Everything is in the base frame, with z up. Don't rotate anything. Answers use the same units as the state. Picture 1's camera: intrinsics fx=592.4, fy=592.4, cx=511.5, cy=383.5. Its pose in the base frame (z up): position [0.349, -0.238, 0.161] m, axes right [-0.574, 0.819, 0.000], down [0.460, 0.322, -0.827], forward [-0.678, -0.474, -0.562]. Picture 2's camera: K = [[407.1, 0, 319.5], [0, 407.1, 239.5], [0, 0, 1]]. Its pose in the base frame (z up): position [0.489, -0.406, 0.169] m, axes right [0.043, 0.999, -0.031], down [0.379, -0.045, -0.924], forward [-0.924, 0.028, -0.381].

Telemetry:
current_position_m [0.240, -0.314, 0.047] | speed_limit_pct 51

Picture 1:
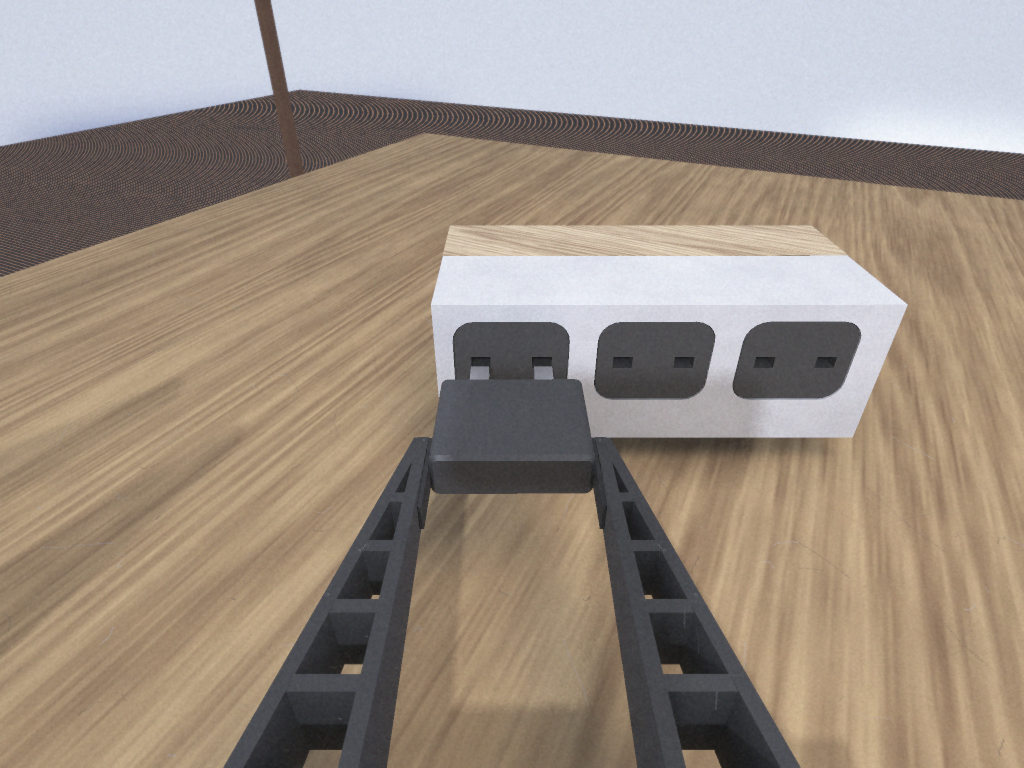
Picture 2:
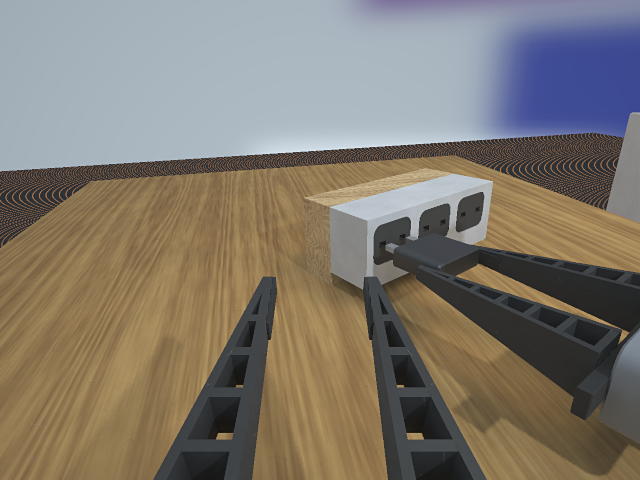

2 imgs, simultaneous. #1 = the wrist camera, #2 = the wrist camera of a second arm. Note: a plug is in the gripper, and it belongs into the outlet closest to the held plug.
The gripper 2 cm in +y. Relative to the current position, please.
[0.000, 0.020, 0.000]
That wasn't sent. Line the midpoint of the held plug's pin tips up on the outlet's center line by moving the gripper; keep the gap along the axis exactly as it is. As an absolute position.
[0.240, -0.314, 0.047]
